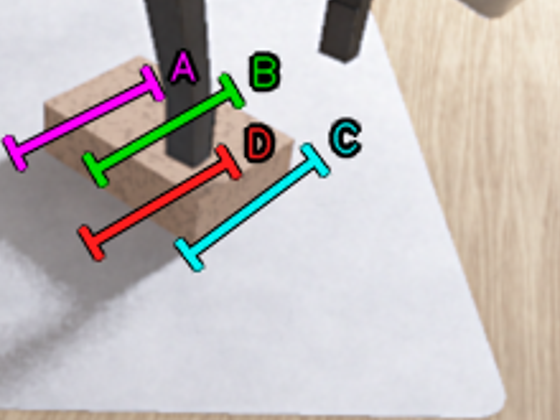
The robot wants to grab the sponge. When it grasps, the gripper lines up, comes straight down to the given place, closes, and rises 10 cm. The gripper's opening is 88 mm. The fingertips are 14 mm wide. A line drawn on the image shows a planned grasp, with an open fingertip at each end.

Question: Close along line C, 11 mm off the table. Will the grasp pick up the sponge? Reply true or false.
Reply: false
